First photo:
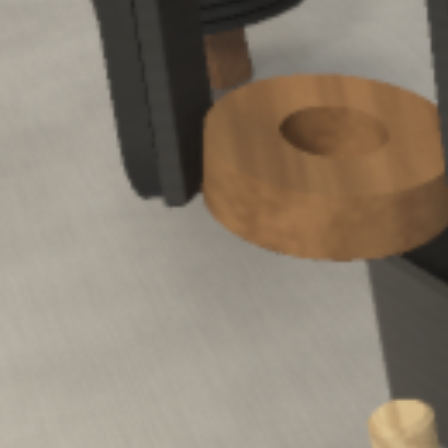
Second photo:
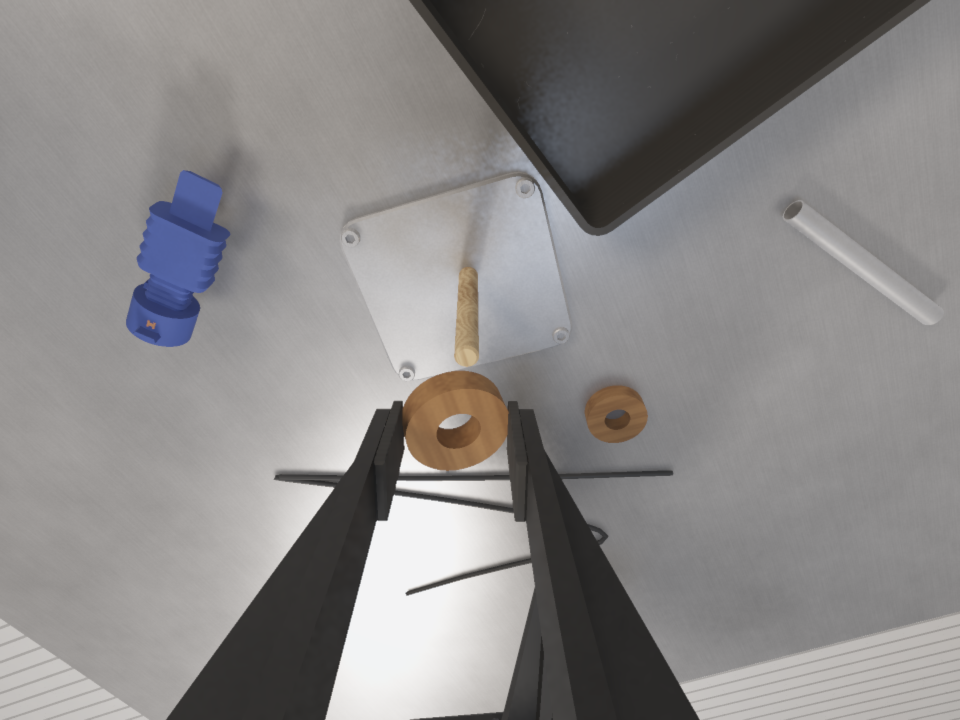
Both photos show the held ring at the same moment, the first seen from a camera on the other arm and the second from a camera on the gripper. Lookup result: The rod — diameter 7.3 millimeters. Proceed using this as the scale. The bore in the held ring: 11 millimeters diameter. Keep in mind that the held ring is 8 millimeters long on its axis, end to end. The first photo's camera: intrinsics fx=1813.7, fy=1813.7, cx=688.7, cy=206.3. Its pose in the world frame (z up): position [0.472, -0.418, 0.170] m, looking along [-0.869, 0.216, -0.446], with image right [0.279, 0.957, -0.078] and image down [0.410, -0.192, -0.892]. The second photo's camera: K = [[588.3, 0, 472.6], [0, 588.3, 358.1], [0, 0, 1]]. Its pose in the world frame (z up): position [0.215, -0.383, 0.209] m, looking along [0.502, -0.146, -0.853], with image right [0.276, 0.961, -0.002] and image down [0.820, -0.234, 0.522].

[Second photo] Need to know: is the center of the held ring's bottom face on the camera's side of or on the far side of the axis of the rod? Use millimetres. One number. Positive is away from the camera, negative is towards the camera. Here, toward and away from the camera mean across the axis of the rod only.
-0.3
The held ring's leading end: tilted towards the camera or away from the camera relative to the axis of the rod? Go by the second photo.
towards
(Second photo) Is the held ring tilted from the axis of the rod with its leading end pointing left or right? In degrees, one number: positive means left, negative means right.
13.7
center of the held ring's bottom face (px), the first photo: [330, 195]
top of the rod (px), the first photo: [399, 413]
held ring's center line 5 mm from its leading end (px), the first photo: [333, 153]
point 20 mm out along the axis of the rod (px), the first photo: [371, 253]
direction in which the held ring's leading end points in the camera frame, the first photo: [-0.16, 0.86, 0.49]
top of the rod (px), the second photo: [466, 357]
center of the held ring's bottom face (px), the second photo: [452, 411]
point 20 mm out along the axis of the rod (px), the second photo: [465, 397]
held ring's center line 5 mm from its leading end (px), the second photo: [456, 424]
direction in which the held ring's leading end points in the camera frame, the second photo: [-0.23, -0.56, 0.80]
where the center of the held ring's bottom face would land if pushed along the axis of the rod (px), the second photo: [455, 356]
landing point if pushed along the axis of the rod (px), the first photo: [370, 413]
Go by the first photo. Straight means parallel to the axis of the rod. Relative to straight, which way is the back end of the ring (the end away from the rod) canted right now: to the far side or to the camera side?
Camera side
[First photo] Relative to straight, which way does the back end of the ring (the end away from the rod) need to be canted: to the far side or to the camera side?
Far side
